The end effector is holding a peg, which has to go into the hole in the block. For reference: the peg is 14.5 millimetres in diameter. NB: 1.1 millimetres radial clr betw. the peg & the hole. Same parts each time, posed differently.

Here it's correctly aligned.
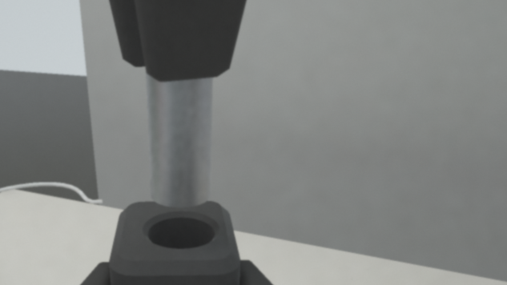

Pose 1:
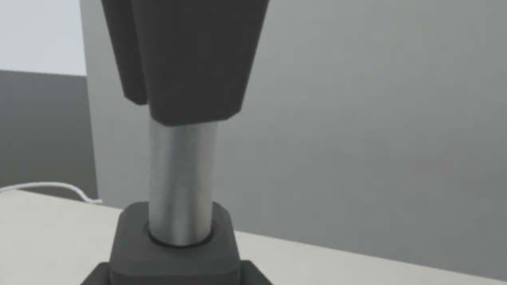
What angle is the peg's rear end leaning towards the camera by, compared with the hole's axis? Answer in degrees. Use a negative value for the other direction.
6
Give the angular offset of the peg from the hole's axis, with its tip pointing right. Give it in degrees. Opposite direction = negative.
-2
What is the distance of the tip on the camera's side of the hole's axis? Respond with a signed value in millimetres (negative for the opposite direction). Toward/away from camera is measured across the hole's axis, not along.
5.0
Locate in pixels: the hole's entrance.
(181,228)
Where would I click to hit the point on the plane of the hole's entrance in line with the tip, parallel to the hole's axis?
(180,238)
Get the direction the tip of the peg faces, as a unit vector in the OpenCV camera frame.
[-0.01, 0.86, 0.51]
